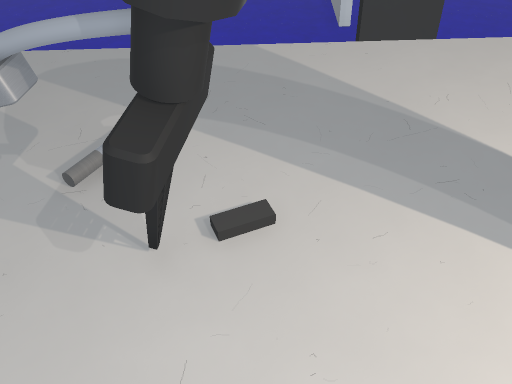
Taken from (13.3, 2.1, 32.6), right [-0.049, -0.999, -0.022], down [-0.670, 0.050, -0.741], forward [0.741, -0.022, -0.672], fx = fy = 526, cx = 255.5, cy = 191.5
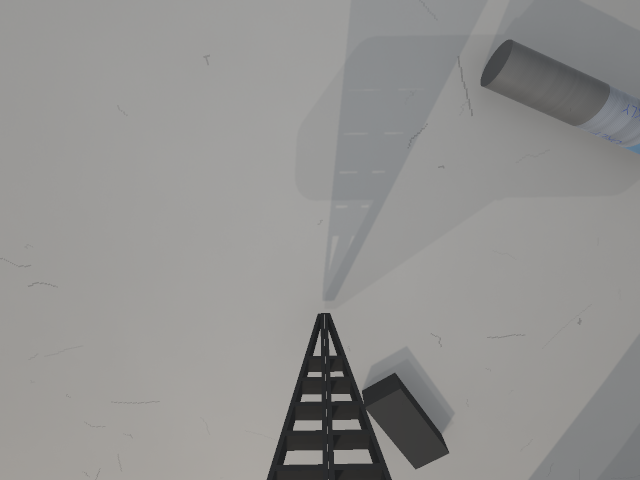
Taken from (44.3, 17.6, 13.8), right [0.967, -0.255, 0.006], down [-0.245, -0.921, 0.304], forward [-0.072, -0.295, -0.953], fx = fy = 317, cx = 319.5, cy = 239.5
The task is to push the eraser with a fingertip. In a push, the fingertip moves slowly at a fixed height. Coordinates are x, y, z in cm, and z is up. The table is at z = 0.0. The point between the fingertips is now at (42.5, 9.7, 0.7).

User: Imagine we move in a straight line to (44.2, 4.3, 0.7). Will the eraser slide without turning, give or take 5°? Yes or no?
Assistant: Yes
